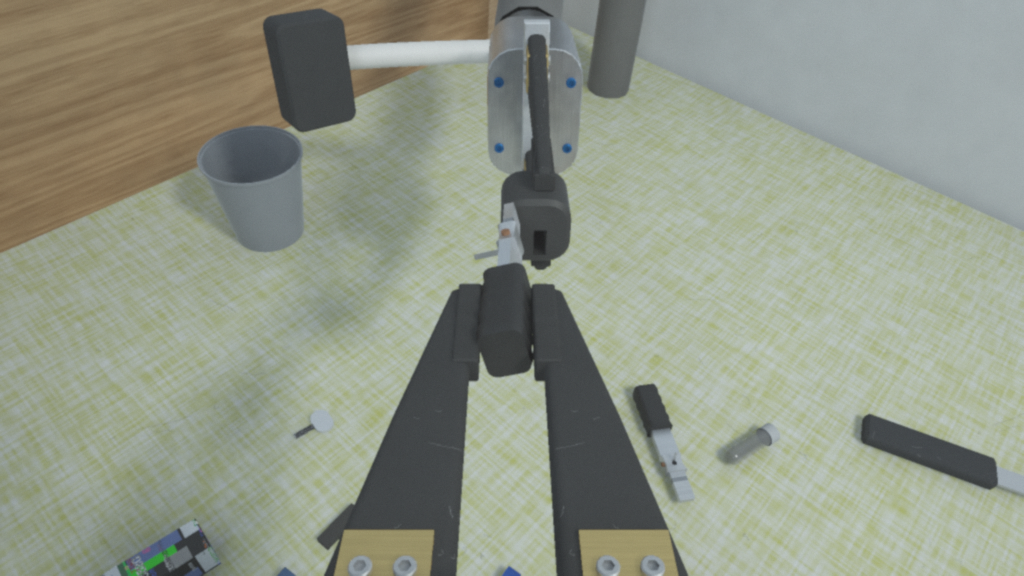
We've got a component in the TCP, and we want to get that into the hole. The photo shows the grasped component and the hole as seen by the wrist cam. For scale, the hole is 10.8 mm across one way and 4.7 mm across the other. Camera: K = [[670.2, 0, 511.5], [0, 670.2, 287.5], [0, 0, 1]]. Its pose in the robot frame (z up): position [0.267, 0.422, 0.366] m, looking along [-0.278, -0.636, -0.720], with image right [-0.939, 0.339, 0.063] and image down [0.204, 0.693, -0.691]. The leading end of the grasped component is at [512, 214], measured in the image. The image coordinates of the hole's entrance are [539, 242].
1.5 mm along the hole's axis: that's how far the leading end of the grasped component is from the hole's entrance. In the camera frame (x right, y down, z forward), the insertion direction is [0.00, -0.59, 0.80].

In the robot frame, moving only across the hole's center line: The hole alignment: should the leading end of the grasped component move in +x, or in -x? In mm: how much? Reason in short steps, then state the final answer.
Move right ≈ 9.5 mm, along [-0.94, 0.33, 0.11]
Move away from the camera ≈ 13.4 mm, along [-0.05, 0.20, -0.98]
x: 9.5 × -0.94 + 13.4 × -0.05 = -9.6 mm
So: -x, 9.6 mm
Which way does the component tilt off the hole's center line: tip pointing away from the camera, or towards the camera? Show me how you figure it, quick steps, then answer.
Tip at [512, 214]
50 mm back along its center line: [508, 292]
If it were straight, that would be at [513, 300]
The difference has a component of 7.7 px towards the camera
At about 2.72 px/mm, that's 7.7 / 2.72 = 2.8 mm
Its tail end leans asin(2.8 / 50) = 3° that way, so its tip points away from the camera
So: Away
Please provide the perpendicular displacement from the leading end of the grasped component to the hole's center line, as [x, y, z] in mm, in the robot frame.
[-9.6, 5.7, -12.1]
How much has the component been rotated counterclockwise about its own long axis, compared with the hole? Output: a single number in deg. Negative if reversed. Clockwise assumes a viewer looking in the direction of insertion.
15
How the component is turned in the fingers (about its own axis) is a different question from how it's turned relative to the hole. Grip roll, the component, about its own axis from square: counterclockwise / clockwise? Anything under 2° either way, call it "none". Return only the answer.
Counterclockwise
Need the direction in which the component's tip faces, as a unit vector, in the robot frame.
[-0.37, -0.90, -0.22]
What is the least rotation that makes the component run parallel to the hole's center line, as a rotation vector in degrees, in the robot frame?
[-3, 1, 2]
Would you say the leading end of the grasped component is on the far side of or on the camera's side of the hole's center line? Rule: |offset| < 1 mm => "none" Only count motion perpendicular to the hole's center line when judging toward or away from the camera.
Camera's side
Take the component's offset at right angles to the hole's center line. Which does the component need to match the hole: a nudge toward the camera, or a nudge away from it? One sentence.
It needs a nudge away from the camera.
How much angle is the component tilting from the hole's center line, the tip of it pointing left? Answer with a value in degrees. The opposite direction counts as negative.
-2
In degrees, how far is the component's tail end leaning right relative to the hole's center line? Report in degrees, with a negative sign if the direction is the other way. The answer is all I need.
-2
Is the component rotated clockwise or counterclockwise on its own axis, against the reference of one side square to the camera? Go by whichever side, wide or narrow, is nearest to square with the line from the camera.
Counterclockwise
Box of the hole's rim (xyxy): [533, 230, 546, 255]
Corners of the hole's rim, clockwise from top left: [533, 230], [546, 230], [545, 255], [533, 255]
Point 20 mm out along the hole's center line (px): [542, 274]
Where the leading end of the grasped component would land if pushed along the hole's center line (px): [512, 212]
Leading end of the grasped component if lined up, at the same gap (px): [540, 245]
